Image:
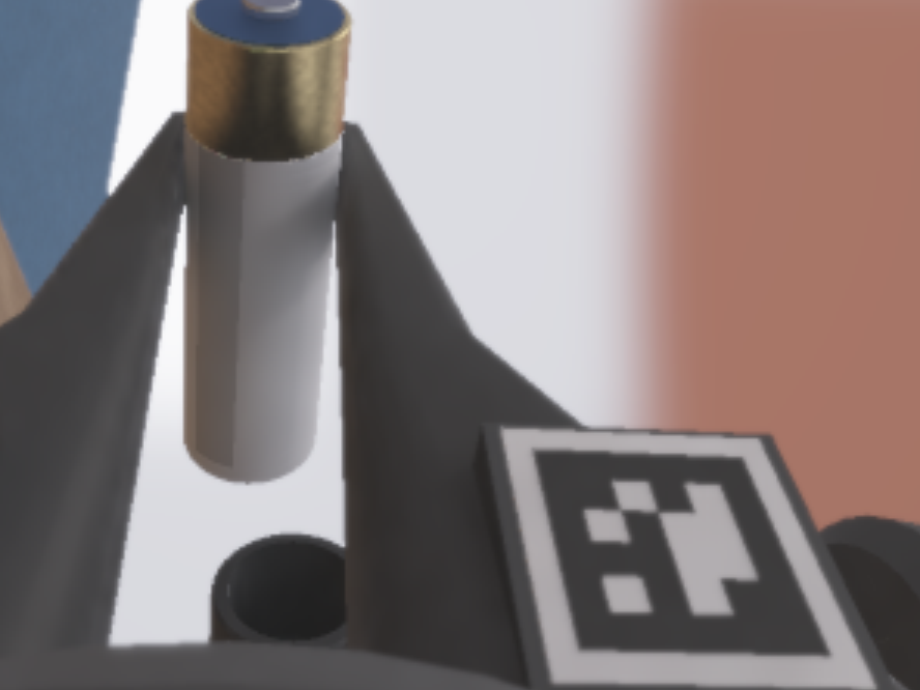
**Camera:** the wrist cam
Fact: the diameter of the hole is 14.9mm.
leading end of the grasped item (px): (249, 434)
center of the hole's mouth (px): (293, 588)
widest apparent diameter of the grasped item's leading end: 133 px
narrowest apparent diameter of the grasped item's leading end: 99 px
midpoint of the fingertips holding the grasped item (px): (264, 141)
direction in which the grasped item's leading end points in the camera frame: [-0.09, 0.87, 0.48]
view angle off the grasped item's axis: 44 degrees
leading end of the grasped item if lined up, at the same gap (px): (303, 447)
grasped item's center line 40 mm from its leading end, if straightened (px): (267, 83)
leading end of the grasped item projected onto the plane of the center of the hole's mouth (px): (242, 574)
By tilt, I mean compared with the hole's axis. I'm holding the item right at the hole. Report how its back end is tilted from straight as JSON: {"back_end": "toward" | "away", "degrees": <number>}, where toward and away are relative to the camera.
{"back_end": "toward", "degrees": 9}
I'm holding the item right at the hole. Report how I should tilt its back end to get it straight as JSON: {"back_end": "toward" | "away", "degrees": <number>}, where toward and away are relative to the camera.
{"back_end": "away", "degrees": 9}
